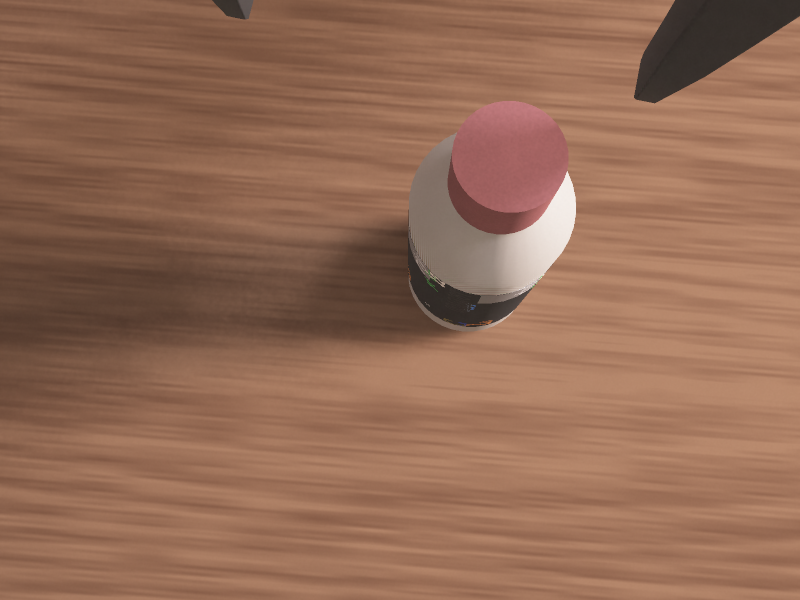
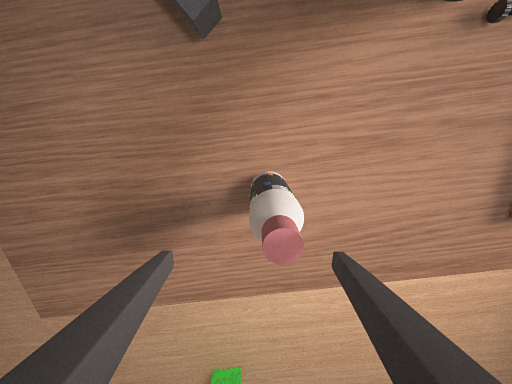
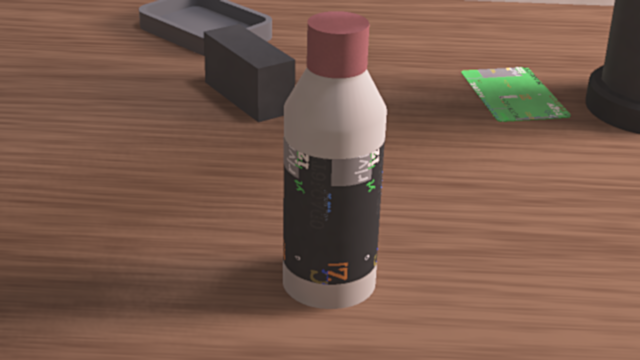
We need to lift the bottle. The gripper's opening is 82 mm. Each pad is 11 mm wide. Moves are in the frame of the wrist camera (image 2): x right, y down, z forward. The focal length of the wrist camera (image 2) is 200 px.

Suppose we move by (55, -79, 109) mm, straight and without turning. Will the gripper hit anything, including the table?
No

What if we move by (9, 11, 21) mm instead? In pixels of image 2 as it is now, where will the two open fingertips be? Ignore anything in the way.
(201, 264) and (333, 265)

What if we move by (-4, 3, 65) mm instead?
(200, 236) and (298, 237)

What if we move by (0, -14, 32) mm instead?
(192, 221) and (314, 222)

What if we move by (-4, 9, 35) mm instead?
(188, 254) and (306, 255)

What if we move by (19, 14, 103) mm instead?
(232, 238) and (312, 239)

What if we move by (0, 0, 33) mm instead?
(193, 241) and (313, 242)

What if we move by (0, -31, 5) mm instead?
(177, 196) and (328, 197)
